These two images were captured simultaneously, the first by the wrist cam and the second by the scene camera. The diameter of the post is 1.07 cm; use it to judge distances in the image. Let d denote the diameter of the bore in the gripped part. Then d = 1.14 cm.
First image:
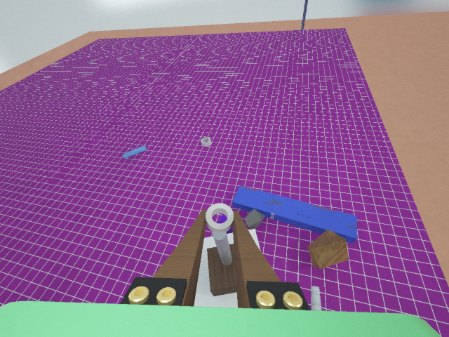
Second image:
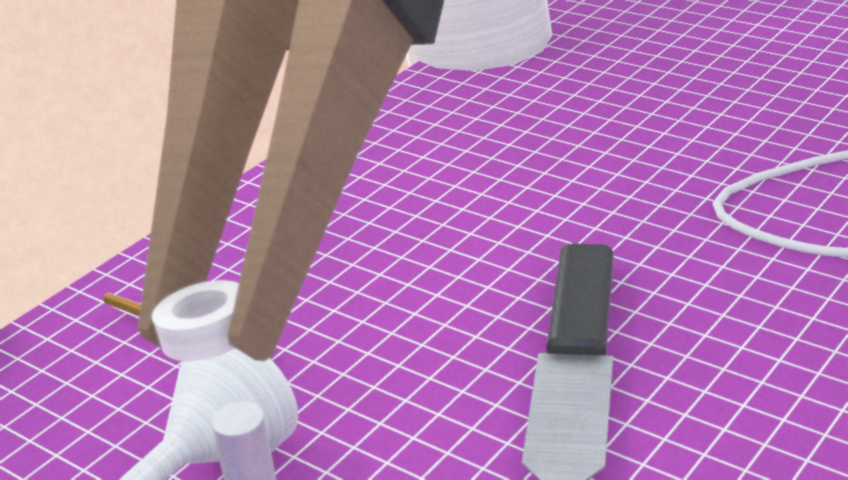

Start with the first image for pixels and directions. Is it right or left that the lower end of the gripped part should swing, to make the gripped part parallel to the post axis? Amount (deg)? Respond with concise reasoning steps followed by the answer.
Lower end at x=219, y=220
10 mm back along its center line: x=219, y=213
If it were straight, that would be at x=217, y=213
The difference has a component of 1.8 px right
At about 1.51 px/mm, that's 1.8 / 1.51 = 1.2 mm
Its tail end leans asin(1.2 / 10) = 7° that way, so its lower end points left
Final answer: Right, 7°
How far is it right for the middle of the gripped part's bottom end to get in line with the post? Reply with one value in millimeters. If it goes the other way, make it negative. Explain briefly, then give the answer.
Lower end at x=219, y=220, post at x=219, y=233
Gap along the axis ≈ 20.7 mm
Pushed straight on, it lands at x=222, y=233
Its miss has a component of 3.2 px right
Scale that way ≈ 1.3 px/mm
Offset = 3.2 / 1.3 = 2.5 mm
Final answer: -2.5
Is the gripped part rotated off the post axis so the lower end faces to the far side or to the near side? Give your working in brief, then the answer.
If it were straight, the gripped part would be seen about 29° from end-on
It's seen about 24° from end-on
Its tail end leans 29 - 24 = 5° to the near side, so its lower end points to the far side
Final answer: Far side
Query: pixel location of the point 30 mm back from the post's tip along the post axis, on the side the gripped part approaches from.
x=214, y=213
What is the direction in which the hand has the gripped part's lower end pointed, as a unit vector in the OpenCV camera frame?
[-0.04, 0.62, 0.78]
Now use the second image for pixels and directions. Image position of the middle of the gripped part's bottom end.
x=209, y=336
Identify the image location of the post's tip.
x=237, y=418
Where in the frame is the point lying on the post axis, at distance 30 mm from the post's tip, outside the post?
x=212, y=300
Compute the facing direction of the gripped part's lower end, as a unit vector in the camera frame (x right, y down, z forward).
[0.19, 0.88, 0.43]
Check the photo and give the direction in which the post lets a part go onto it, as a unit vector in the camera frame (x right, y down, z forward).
[0.09, 0.84, 0.54]
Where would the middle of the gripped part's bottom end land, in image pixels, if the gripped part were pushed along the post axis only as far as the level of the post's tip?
x=226, y=415
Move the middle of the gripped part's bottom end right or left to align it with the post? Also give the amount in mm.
Right, 2.1 mm
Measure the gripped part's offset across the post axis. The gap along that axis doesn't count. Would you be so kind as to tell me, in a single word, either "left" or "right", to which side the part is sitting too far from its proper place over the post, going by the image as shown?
left
